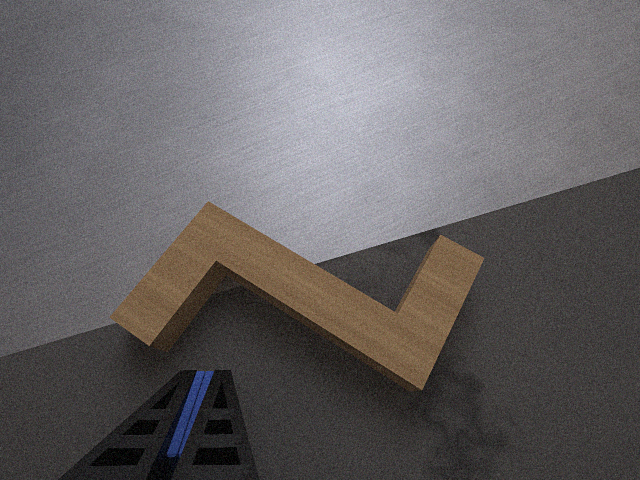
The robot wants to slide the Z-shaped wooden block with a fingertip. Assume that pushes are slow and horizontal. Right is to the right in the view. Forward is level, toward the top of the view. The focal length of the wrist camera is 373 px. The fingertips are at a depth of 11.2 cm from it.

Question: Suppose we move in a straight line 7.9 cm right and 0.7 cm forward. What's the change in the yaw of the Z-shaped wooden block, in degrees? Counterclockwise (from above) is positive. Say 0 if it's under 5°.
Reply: 12

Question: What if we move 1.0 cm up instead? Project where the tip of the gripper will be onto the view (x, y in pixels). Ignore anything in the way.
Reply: (198, 381)

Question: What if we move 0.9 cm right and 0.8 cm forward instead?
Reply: (238, 356)
